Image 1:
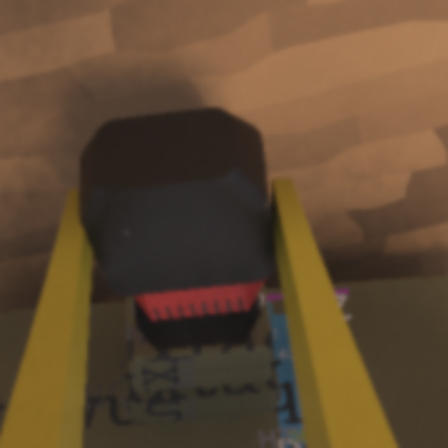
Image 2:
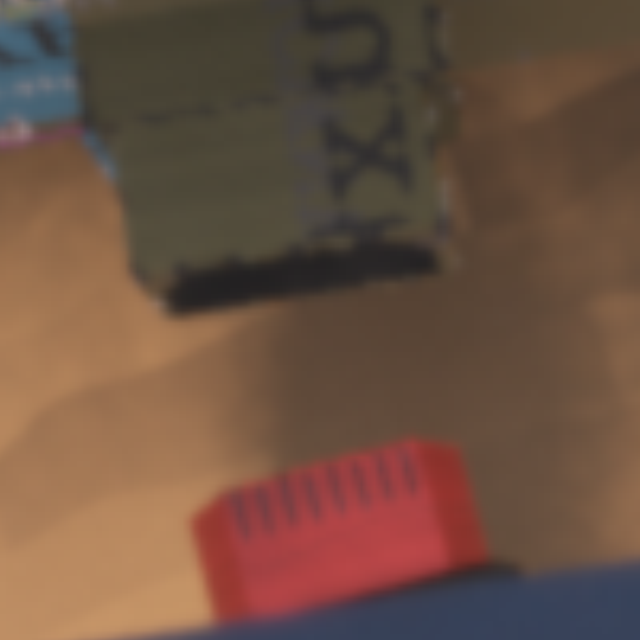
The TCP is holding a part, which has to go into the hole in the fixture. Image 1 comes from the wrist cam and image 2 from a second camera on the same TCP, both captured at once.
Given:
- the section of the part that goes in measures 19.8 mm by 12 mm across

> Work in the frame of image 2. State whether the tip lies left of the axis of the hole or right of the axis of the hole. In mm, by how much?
Left, 0.4 mm

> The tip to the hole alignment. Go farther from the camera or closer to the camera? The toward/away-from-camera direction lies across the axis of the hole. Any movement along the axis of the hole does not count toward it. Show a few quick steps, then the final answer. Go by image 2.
Image 2: tip at (324, 485), hole at (299, 276)
Image 1: tip at (198, 278), hole at (197, 312)
Let g be the gap along the axis, d the offset away from image 2's camera, and s the offset to the right in image 2
s ≈ -0.4 mm
In image 2 it looks 14.9 mm out along the axis: 0.97 g + 0.25 d = 14.9
In image 1 it looks 4.9 mm out along the axis: 0.54 g + 0.84 d + 0.02 s = 4.9
Solving: g = 16.6 mm, d = -4.8 mm
=> Farther

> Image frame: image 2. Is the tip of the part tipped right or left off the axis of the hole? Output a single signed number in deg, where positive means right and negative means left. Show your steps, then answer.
Tip at (324, 485)
10 mm back along its center line: (359, 618)
If it were straight, that would be at (344, 623)
The difference has a component of 15.6 px right
At about 14.18 px/mm, that's 15.6 / 14.18 = 1.1 mm
Its tail end leans asin(1.1 / 10) = 6° that way, so its tip points left
=> -6

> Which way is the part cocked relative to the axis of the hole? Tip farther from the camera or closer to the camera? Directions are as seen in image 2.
Farther
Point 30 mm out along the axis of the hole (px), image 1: (193, 195)
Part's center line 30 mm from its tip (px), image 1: (166, 159)
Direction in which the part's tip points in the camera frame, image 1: [0.15, 0.55, 0.82]
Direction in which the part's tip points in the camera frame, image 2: [-0.25, -0.94, 0.22]
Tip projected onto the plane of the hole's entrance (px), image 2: (291, 260)
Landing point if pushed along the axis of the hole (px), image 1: (199, 337)

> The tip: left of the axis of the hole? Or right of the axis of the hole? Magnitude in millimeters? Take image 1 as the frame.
Right, 0.3 mm
